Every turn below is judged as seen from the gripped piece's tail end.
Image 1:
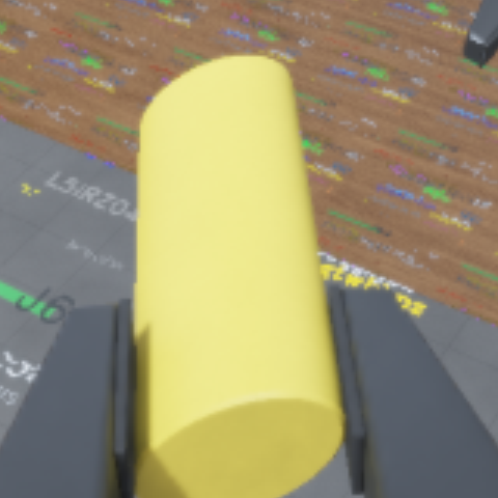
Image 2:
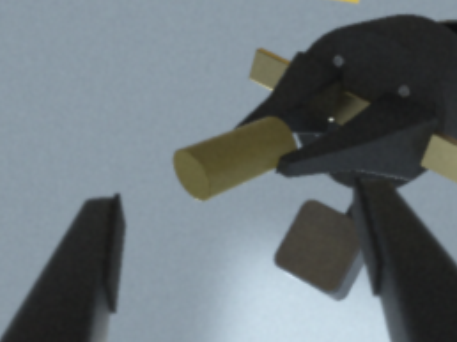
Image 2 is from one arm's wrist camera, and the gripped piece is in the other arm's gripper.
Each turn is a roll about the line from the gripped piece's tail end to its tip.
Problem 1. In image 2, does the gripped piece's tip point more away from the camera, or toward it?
Toward

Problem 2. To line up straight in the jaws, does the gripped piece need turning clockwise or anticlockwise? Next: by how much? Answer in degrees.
30° clockwise
